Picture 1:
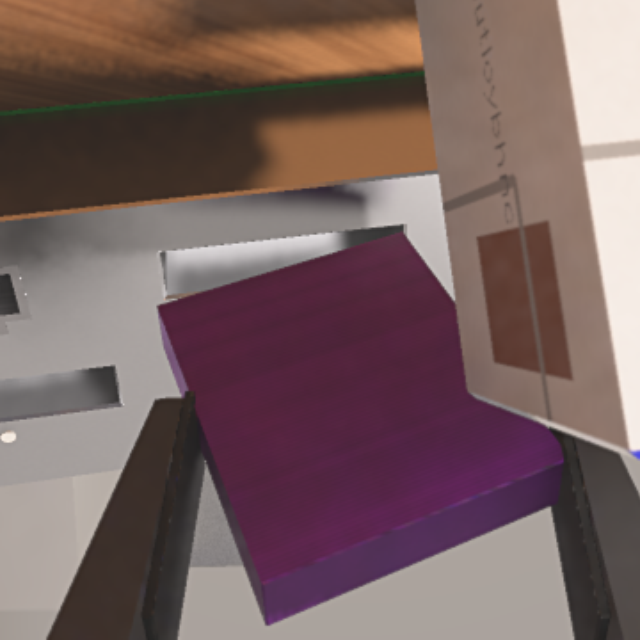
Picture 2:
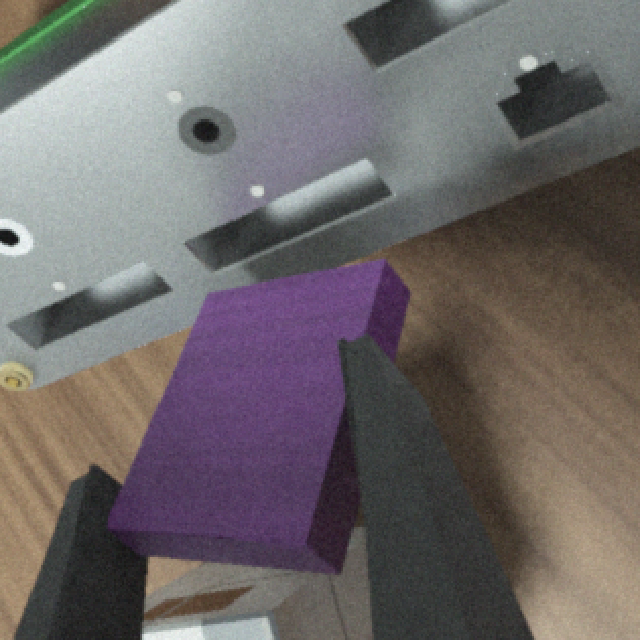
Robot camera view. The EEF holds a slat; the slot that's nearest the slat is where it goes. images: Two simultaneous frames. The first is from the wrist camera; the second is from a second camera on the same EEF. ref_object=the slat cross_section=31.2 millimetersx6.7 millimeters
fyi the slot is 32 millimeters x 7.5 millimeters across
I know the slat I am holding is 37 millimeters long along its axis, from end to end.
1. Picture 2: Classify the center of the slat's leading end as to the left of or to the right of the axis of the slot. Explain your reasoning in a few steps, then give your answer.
Leading end at (302, 291), slot at (285, 221)
Gap along the axis ≈ 10.2 mm
Pushed straight in, it lands at (307, 241)
Its miss has a component of 24.6 px to the right
Scale that way ≈ 6.77 px/mm
Offset = 24.6 / 6.77 = 3.6 mm
Final answer: Right

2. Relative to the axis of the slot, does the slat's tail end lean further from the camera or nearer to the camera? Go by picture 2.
Further

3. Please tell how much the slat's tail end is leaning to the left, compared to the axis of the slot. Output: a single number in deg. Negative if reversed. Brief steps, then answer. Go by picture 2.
Leading end at (302, 291)
30 mm back along its center line: (231, 492)
If it were straight, that would be at (284, 486)
The difference has a component of 52.4 px to the left
At about 8.75 px/mm, that's 52.4 / 8.75 = 6.0 mm
Its tail end leans asin(6.0 / 30) = 12° that way, so its leading end points to the right
Final answer: 12

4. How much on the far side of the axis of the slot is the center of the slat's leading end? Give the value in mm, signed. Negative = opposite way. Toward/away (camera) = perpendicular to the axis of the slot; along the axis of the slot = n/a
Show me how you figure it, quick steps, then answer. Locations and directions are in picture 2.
Picture 2: leading end at (302, 291), slot at (285, 221)
Picture 1: leading end at (285, 286), slot at (285, 261)
Let g be the gap along the axis, d the offset away from picture 2's camera, and s the offset to the right in picture 2
s ≈ 3.6 mm
In picture 2 it looks 9.4 mm out along the axis: 0.67 g + 0.74 d - 0.02 s = 9.4
In picture 1 it looks 3.0 mm out along the axis: 0.66 g - 0.56 d - 0.5 s = 3.0
Solving: g = 10.3 mm, d = 3.5 mm
Final answer: 3.5
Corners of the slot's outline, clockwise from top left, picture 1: (159, 254), (404, 226), (403, 269), (166, 297)
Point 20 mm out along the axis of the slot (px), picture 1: (302, 376)
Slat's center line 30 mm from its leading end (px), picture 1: (392, 481)
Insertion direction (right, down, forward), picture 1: [-0.16, -0.53, 0.84]
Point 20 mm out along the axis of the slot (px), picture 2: (271, 324)
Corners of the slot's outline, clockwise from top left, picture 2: (185, 243), (366, 160), (393, 196), (214, 273)
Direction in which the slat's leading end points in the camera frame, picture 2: [0.34, -0.69, 0.64]
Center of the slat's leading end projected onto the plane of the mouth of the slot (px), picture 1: (278, 233)
